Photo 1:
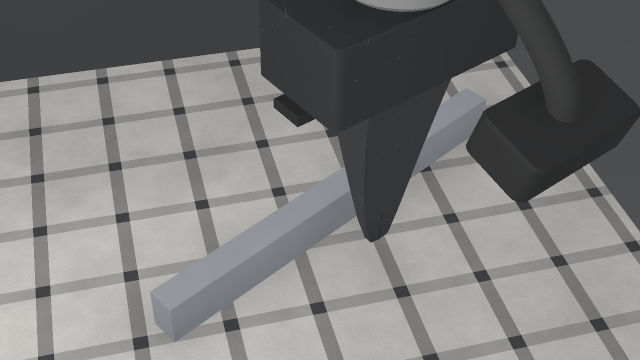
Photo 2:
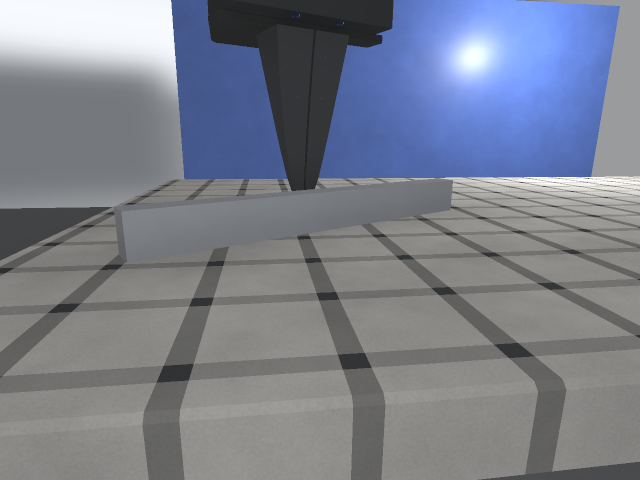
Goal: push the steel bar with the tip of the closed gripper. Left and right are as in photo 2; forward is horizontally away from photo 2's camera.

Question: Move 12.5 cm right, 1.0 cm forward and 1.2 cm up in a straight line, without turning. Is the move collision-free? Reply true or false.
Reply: false
